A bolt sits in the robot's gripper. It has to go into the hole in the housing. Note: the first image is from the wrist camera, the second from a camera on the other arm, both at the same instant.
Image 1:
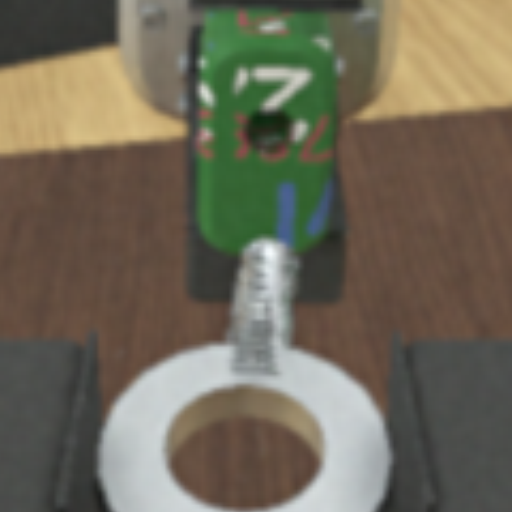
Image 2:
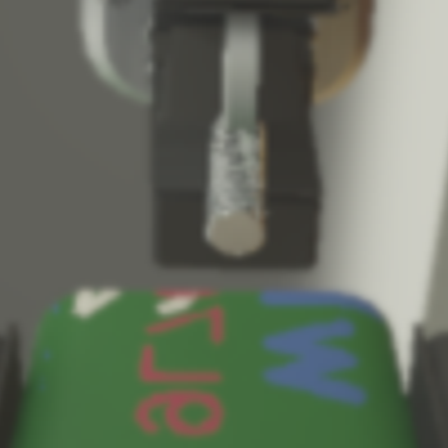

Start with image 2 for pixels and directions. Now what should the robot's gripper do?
Tilt the bolt's tail end 6° further from the camera, pivoting on its tip. Shift the bolt 5.4 mm to the left. Then guide it straight in.
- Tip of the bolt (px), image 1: (269, 262)
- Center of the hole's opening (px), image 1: (269, 131)
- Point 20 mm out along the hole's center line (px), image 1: (274, 232)
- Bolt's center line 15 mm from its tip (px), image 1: (256, 367)
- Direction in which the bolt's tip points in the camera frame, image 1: [0.10, -0.39, 0.92]
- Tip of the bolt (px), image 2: (236, 234)
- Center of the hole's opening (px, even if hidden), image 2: (177, 357)
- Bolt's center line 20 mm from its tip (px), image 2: (238, 118)
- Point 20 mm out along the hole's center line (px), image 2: (183, 222)
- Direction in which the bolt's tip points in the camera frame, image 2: [-0.03, 0.48, -0.88]
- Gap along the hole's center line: 17.6 mm
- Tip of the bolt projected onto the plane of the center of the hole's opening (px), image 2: (239, 355)
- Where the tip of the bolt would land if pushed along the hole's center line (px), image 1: (266, 171)
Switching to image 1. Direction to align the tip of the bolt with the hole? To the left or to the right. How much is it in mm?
Right, 0.6 mm
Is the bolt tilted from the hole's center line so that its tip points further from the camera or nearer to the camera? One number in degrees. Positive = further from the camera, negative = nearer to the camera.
-1
